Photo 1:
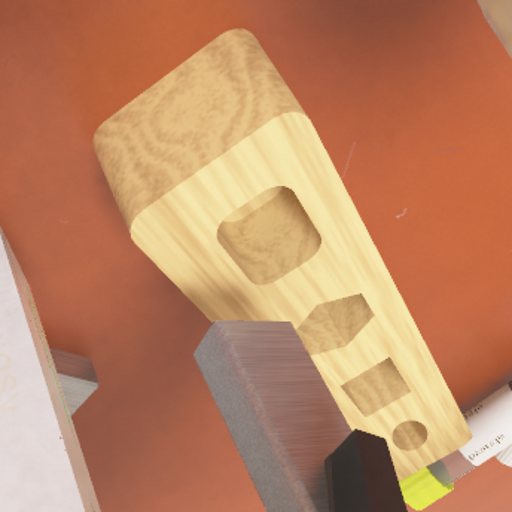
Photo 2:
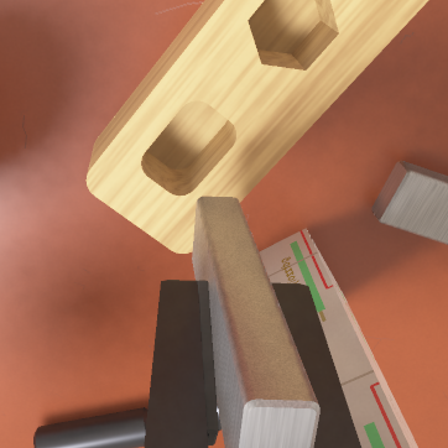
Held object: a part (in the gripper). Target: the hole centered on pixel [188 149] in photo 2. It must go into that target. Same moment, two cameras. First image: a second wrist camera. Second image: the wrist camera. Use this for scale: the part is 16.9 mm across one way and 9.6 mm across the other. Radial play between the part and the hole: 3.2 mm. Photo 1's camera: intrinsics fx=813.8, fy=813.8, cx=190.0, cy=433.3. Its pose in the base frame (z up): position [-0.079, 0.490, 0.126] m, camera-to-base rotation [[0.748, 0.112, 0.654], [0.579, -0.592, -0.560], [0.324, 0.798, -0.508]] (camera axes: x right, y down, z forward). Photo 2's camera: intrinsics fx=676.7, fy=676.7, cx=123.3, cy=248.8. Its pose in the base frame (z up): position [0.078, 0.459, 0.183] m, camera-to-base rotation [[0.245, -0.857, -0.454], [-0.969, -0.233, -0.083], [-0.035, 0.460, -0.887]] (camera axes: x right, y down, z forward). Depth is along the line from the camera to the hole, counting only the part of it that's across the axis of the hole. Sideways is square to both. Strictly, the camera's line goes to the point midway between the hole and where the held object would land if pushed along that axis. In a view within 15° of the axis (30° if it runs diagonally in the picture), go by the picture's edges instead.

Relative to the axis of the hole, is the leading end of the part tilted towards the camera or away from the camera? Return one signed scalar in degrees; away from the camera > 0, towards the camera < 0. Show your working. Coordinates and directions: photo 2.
If it were straight, the part would be seen about 26° from end-on
It's seen about 24° from end-on
Its back end leans 26 - 24 = 2° towards the camera, so its leading end points away from the camera
So: 2

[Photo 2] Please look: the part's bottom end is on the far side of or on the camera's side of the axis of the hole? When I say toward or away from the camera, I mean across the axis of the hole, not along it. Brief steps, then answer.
Photo 2: leading end at (215, 230), hole at (188, 149)
Photo 1: leading end at (241, 337), hole at (270, 238)
Let g be the gap along the axis, d the offset away from photo 2's camera, and s the offset to the right in photo 2
s ≈ 2.9 mm
In photo 2 it looks 18.9 mm out along the axis: 0.33 g + 0.94 d - 0.02 s = 18.9
In photo 1 it looks 11.8 mm out along the axis: 0.76 g - 0.38 d + 0.52 s = 11.8
Solving: g = 20.1 mm, d = 13.1 mm
So: Far side

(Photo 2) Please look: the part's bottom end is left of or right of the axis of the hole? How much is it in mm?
2.9 mm right

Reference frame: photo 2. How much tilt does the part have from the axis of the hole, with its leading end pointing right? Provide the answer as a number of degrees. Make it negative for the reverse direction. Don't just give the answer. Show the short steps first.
Leading end at (215, 230)
50 mm back along its center line: (248, 354)
If it were straight, that would be at (241, 365)
The difference has a component of 8.8 px right
At about 6.3 px/mm, that's 8.8 / 6.3 = 1.4 mm
Its back end leans asin(1.4 / 50) = 2° that way, so its leading end points left
So: -2

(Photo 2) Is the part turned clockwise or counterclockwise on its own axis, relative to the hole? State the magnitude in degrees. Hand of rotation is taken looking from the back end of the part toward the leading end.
36° counterclockwise

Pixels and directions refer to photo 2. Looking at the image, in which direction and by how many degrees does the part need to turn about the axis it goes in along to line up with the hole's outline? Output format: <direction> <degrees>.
clockwise 36
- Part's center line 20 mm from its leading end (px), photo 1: (290, 430)
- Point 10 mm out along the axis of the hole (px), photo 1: (291, 276)
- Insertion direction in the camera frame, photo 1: [-0.32, -0.80, 0.51]
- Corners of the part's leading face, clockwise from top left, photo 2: (199, 197), (236, 198), (230, 262), (194, 261)
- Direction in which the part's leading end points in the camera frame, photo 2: [0.02, -0.42, 0.91]
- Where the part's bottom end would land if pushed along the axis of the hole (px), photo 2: (208, 196)
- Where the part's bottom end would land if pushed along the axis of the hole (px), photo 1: (203, 256)
